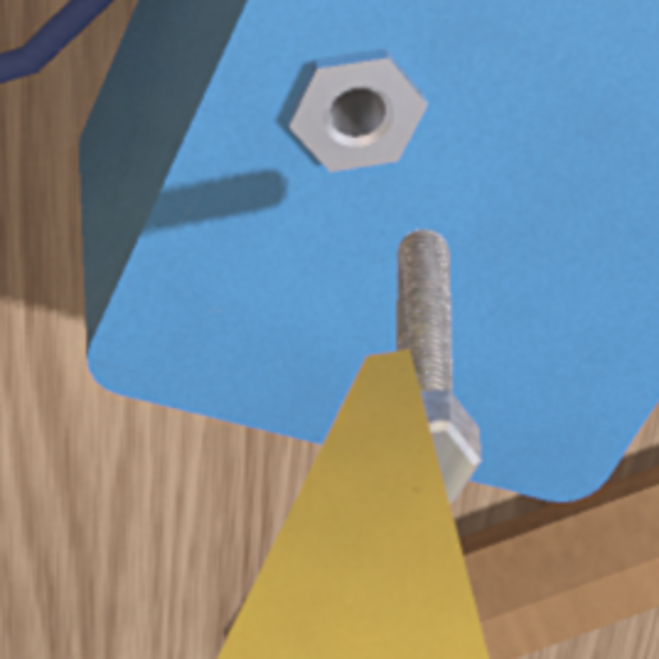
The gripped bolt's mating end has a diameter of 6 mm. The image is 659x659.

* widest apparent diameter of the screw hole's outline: 58 px
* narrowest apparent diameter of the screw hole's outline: 49 px
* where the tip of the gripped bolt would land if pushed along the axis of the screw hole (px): (394, 154)
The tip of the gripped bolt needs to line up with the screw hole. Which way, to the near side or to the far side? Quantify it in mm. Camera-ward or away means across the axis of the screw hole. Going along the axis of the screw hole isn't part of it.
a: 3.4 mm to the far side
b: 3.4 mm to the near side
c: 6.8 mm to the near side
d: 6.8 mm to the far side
c
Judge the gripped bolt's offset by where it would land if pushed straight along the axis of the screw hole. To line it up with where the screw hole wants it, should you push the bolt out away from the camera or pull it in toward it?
Pull in
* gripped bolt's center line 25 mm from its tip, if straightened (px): (465, 389)
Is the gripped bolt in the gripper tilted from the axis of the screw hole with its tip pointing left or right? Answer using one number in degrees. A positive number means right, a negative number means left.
8
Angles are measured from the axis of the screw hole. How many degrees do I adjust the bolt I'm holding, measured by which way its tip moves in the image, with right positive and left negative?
-8°
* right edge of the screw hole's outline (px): (386, 107)
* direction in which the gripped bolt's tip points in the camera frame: [0.00, -0.49, 0.87]
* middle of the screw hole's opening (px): (358, 116)
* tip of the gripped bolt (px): (423, 250)
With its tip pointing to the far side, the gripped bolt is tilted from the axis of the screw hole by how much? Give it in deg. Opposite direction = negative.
8
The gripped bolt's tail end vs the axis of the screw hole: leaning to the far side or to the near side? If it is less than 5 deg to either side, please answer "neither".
near side
